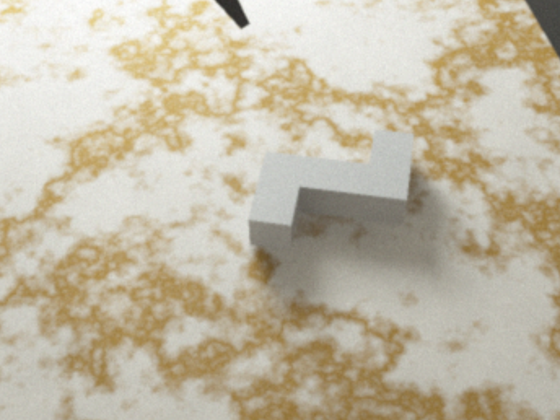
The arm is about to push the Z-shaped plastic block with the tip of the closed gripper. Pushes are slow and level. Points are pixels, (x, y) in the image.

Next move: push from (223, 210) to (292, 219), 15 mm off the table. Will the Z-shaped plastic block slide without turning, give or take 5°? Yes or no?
No
